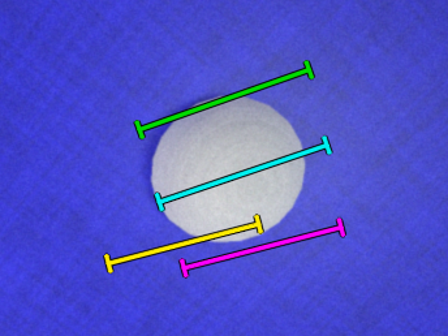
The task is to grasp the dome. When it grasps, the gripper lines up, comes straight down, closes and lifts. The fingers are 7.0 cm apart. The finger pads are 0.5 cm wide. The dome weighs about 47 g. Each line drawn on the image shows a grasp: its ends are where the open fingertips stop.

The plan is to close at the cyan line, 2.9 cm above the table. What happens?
It slips out of the fingers as they lift.
